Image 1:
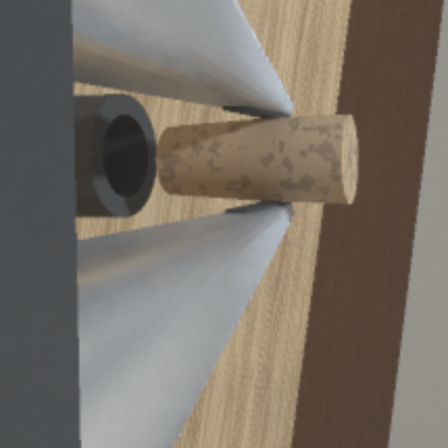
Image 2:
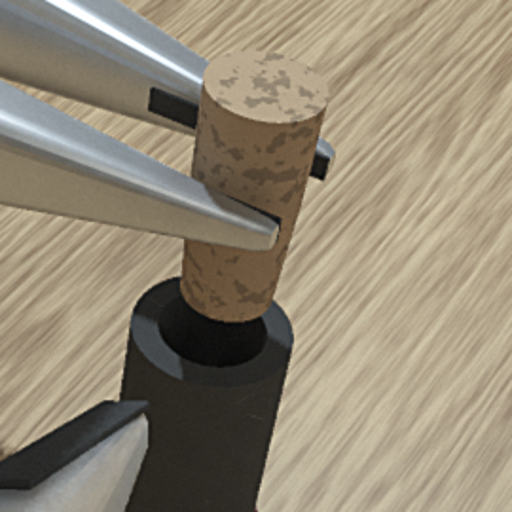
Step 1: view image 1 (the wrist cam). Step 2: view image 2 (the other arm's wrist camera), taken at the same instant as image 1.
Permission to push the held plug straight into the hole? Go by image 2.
Not yet. Shift the held plug 1.1 mm to the left and 1.6 mm further from the camera. Then push it straight in.
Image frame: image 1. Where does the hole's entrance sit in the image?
[126, 156]
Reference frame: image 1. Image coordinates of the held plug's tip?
[172, 160]
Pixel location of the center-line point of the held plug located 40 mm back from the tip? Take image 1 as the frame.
[343, 159]
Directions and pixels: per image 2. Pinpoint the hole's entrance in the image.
[212, 328]
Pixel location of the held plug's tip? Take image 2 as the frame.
[226, 289]
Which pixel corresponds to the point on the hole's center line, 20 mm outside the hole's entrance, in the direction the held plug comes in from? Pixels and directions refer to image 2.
[229, 239]
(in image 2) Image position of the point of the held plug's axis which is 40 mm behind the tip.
[264, 93]
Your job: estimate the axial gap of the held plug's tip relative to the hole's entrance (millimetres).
10.6 mm
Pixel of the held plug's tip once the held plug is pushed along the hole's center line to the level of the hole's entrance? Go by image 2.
[218, 335]
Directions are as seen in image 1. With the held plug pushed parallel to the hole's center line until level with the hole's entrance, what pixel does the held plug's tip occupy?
[130, 161]
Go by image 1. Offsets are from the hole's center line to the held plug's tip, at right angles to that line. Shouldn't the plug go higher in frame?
Yes
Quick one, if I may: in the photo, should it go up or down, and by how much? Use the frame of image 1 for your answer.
Up, 1.1 mm
